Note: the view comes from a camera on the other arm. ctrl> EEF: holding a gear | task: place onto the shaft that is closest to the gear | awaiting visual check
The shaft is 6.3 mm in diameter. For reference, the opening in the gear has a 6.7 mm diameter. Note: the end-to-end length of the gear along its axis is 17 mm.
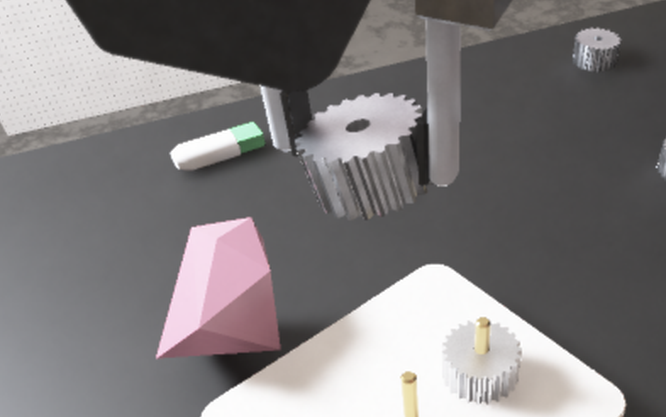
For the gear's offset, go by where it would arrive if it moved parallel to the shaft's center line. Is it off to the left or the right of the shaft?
left
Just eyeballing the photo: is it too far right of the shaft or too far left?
It's too far left.
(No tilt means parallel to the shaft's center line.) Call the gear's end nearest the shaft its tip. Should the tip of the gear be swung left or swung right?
It should be swung left.
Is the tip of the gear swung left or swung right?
It's swung right.
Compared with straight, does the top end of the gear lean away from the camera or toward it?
away
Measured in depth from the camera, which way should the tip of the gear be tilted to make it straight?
Away from the camera
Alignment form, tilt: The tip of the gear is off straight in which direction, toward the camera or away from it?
The tip is off straight by 5° toward the camera.
